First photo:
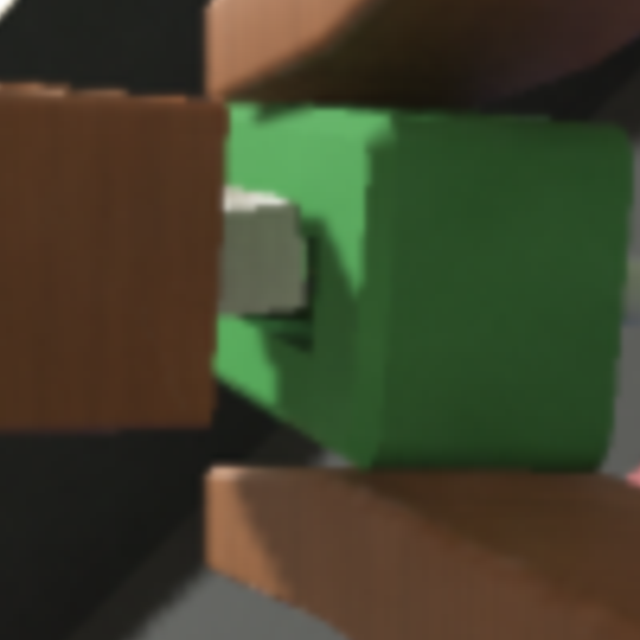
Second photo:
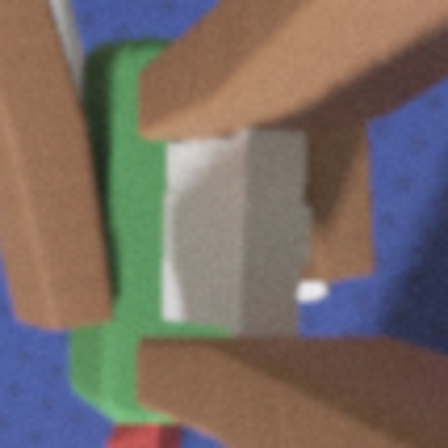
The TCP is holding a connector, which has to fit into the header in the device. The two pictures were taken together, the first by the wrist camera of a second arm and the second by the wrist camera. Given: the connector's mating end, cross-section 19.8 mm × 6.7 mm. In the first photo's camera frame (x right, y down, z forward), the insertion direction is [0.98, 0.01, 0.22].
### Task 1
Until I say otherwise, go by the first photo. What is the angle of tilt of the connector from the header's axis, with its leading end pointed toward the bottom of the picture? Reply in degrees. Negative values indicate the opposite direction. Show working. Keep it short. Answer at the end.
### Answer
Leading end at (255, 240)
10 mm back along its center line: (111, 257)
If it were straight, that would be at (108, 235)
The difference has a component of 22.1 px toward the bottom of the picture
At about 15.21 px/mm, that's 22.1 / 15.21 = 1.5 mm
Its tail end leans asin(1.5 / 10) = 9° that way, so its leading end points toward the top of the picture
=> -9
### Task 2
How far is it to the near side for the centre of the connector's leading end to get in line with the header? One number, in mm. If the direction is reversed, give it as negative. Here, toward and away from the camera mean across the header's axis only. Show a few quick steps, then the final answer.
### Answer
The first photo: leading end at (255, 240), header at (274, 281)
The second photo: leading end at (189, 232), header at (207, 224)
Let g be the gap along the axis, d the offset away from the first photo's camera, and s the offset downward in the first photo
s ≈ -2.7 mm
In the first photo it looks 1.4 mm out along the axis: 0.97 g + 0.26 d = 1.4
In the second photo it looks 1.3 mm across the axis (down is positive): 0.96 d - 0.27 s = 1.3
Solving: g = 1.3 mm, d = 0.6 mm
=> 0.6
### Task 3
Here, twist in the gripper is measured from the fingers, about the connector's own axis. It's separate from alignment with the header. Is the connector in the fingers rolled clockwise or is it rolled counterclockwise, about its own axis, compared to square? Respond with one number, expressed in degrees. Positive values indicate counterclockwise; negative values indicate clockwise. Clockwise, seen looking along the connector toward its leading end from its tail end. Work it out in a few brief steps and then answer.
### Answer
Across its leading end, its midline runs from (251, 190) to (259, 289)
Square in the fingers, that would run from (251, 190) to (258, 289)
So it's rolled about 1° counterclockwise
=> 1
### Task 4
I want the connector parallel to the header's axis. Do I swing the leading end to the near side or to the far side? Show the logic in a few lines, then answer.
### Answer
If it were straight, the connector would be seen about 76° from end-on
It's seen about 72° from end-on
Its tail end leans 76 - 72 = 4° to the near side, so its leading end points to the far side
=> near side
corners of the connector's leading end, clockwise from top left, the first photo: (207, 181), (301, 201), (308, 306), (215, 274)
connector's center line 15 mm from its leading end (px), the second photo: (255, 234)
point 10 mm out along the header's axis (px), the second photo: (239, 232)
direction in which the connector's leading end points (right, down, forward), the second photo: [-0.41, -0.08, 0.91]
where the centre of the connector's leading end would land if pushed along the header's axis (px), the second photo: (186, 231)
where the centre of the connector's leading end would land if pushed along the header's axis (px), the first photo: (273, 241)
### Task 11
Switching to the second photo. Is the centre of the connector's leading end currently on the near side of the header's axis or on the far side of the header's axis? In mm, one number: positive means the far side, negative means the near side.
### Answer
-2.4
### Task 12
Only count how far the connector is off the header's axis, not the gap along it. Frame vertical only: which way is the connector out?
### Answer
Toward the bottom
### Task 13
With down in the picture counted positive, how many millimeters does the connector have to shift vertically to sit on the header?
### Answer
-1.4 mm
